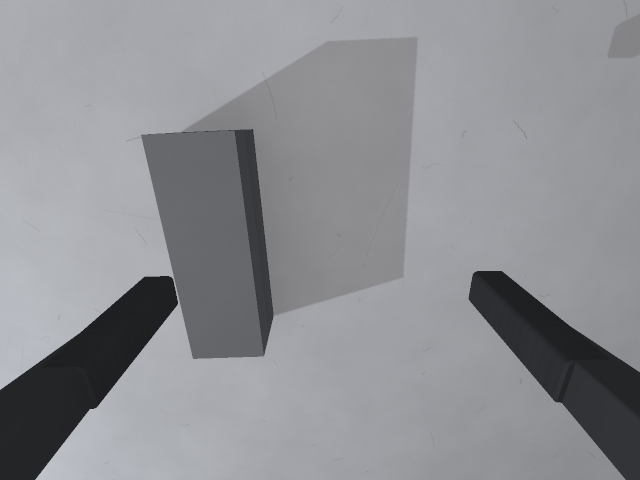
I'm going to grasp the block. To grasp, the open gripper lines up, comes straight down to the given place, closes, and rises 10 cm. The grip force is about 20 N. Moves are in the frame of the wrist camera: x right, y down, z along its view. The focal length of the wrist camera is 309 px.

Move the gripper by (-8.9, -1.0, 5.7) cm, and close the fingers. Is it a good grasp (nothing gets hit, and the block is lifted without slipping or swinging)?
No

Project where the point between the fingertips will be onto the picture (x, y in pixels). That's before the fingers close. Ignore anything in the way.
(144, 250)

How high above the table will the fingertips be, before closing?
2.1 cm
